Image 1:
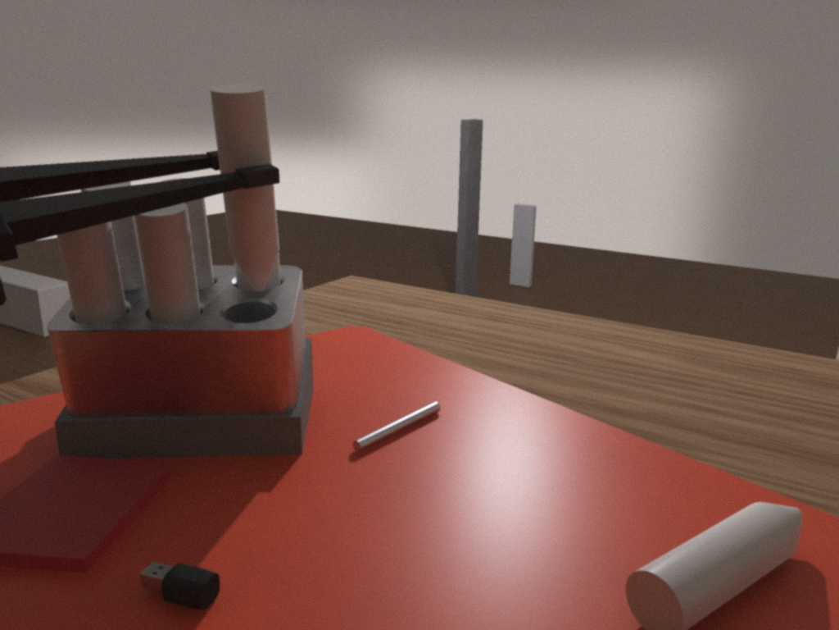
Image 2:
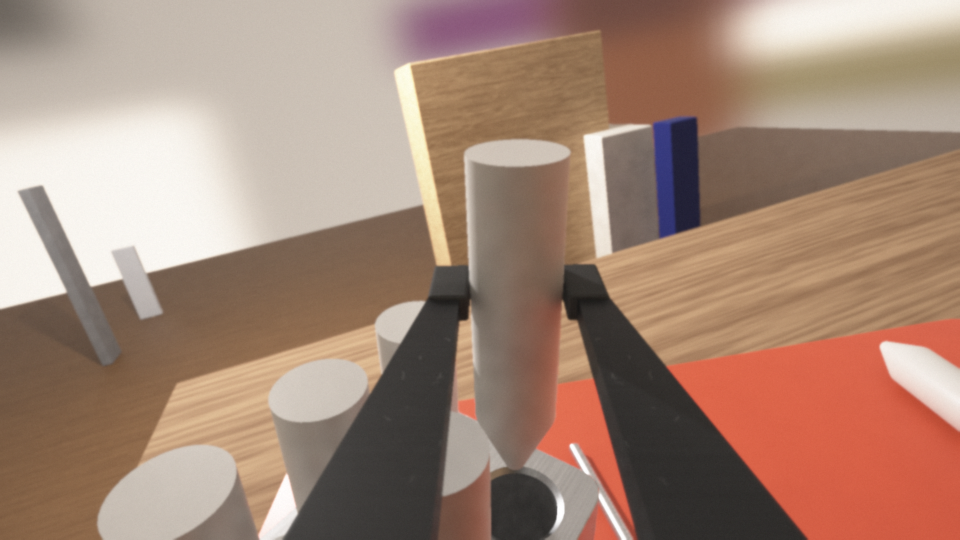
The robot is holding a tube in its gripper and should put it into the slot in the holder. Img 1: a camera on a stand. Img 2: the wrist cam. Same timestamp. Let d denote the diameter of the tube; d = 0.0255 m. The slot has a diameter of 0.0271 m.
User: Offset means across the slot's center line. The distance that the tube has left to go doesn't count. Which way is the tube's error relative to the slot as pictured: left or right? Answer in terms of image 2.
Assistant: Left
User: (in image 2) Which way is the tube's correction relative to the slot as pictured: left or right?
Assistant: Right
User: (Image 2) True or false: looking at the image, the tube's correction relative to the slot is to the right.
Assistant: True
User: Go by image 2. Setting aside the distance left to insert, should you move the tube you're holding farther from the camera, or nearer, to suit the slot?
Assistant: Nearer
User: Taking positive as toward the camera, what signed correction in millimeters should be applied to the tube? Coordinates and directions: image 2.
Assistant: +6.8 mm
